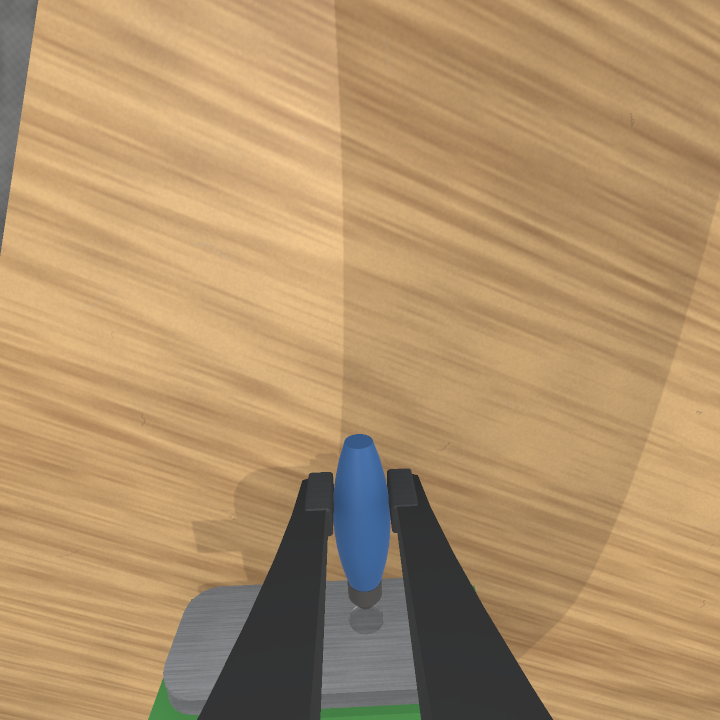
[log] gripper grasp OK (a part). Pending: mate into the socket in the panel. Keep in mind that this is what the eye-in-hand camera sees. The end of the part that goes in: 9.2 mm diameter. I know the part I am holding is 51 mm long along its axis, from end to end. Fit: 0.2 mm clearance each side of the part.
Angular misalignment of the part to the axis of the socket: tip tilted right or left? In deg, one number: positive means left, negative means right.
0
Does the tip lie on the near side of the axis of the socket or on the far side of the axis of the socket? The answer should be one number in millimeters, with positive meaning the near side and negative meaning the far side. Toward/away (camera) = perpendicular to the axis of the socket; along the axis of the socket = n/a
0
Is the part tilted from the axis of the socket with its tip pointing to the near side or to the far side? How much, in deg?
0°
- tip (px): (365, 601)
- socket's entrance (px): (366, 618)
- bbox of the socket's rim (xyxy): [349, 604, 383, 633]
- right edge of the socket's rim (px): (383, 617)
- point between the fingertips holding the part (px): (360, 482)
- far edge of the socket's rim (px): (365, 604)
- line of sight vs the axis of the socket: 41°
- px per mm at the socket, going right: 3.6
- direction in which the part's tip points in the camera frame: [0.04, 0.93, 0.36]
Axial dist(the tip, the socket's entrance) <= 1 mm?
no
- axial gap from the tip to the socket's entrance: 6 mm
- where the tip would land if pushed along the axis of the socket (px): (366, 618)
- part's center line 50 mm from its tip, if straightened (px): (358, 443)
